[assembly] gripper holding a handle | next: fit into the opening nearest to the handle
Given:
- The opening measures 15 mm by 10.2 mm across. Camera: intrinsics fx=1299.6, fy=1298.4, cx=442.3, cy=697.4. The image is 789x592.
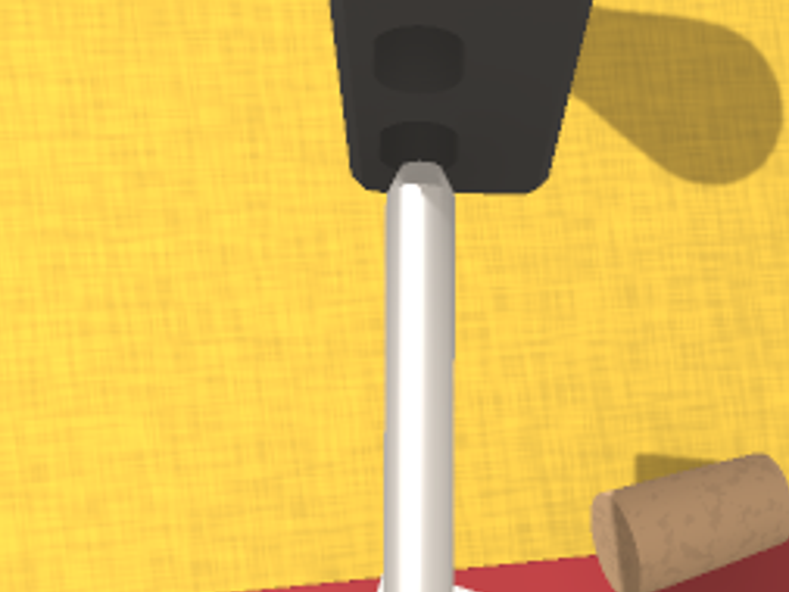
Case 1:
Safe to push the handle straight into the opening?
No. Shift the handle 5 mm nearer to the camera. Then slide it straight in.
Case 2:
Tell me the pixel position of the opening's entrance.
(418, 148)
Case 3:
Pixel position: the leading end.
(420, 174)
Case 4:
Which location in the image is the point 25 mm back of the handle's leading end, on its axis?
(419, 367)
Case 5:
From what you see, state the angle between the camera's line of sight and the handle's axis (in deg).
68°
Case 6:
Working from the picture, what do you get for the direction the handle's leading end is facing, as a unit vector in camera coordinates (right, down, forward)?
[0.01, -1.00, 0.01]
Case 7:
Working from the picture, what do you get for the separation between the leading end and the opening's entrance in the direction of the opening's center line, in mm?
1 mm
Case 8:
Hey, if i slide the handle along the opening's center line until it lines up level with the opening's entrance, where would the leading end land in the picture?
(420, 164)
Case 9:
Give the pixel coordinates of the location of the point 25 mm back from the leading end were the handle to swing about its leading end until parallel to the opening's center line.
(419, 367)
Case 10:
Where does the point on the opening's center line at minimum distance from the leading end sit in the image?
(418, 159)
